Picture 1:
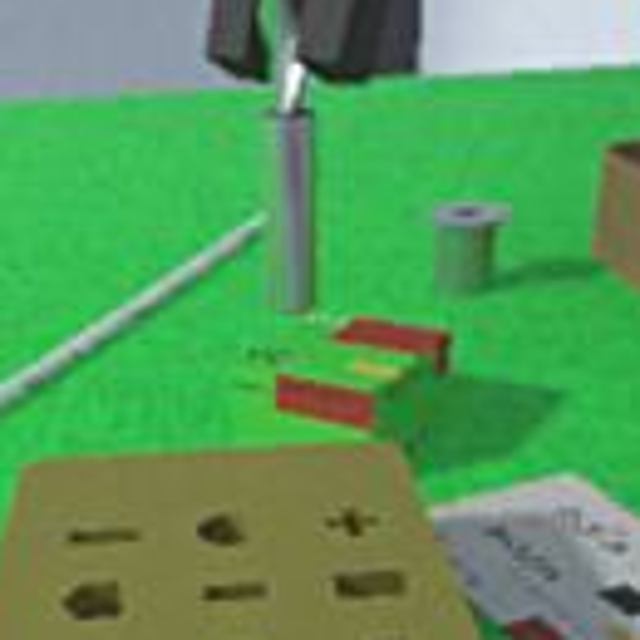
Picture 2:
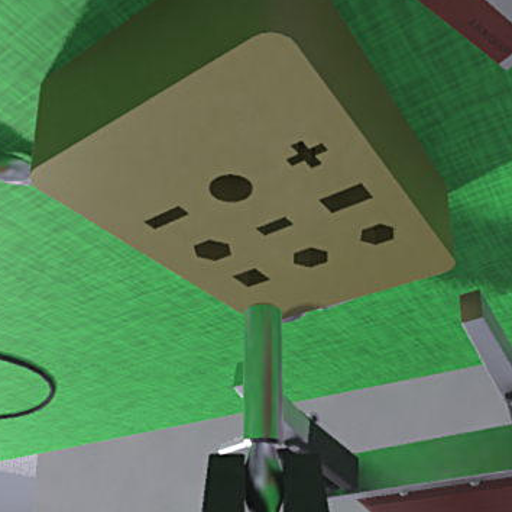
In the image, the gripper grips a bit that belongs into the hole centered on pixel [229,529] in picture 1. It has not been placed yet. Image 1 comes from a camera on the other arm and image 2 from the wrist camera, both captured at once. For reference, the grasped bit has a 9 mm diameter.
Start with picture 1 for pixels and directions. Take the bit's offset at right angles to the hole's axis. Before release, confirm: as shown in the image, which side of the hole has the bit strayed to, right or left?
Right
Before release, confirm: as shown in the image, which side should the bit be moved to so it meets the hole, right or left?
Left
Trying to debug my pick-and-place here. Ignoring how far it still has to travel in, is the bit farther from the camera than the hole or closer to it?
Farther
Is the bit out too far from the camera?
Yes
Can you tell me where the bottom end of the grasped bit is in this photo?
(291, 308)
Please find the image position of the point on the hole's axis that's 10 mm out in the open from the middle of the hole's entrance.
(226, 481)
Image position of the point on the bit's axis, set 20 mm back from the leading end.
(289, 189)
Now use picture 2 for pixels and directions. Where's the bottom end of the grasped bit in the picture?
(262, 309)
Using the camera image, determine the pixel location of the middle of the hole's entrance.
(231, 188)
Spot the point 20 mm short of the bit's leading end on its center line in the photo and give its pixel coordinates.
(263, 390)
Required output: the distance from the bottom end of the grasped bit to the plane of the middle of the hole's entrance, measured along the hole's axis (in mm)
40.6
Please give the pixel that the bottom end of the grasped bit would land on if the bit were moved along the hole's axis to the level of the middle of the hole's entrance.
(261, 163)
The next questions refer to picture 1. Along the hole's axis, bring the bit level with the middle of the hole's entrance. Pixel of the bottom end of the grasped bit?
(293, 515)
